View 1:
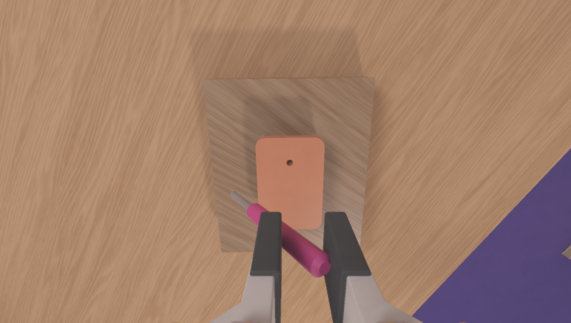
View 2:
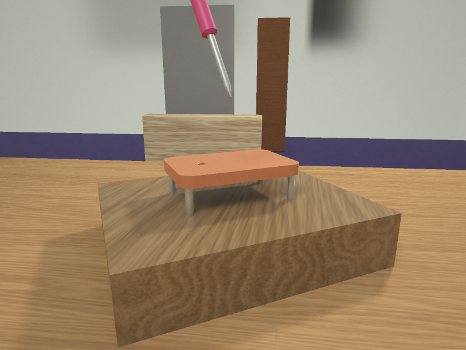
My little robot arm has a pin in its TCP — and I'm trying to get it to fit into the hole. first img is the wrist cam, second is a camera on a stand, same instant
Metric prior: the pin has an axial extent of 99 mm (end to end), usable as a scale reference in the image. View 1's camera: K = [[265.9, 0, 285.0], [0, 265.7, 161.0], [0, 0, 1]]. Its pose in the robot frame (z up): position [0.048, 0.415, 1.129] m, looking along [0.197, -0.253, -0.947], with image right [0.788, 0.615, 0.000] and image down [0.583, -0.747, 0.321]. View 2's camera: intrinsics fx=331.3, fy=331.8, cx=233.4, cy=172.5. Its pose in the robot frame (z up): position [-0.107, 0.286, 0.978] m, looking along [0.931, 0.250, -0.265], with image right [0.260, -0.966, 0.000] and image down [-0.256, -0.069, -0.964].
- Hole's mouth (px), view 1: (289, 162)
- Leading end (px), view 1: (230, 191)
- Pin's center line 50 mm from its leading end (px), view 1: (263, 218)
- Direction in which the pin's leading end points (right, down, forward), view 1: [-0.50, -0.16, 0.85]
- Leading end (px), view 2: (231, 97)
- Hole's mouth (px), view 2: (201, 163)
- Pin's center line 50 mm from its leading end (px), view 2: (203, 16)
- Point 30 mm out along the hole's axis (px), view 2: (200, 117)
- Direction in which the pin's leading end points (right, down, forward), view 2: [0.30, 0.94, -0.17]
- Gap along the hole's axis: 44.1 mm
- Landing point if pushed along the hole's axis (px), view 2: (231, 178)
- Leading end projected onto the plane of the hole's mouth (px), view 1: (241, 168)
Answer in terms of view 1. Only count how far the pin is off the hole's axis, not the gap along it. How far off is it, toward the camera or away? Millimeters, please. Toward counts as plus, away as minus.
-13.4 mm
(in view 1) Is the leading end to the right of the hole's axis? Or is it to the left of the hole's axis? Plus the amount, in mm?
Left, 37.3 mm
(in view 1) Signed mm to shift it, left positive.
-37.3 mm
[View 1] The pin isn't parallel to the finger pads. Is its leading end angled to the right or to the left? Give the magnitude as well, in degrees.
Left, 29.7 degrees
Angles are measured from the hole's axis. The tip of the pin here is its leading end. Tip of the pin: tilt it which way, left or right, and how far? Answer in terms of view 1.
27.3° to the right
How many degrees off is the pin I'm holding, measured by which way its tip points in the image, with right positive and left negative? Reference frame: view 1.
-27.3°
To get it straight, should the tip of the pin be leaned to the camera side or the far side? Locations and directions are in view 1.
Lean it 14.6° to the camera side.
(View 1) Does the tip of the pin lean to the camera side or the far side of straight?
It leans to the far side, by 14.6°.
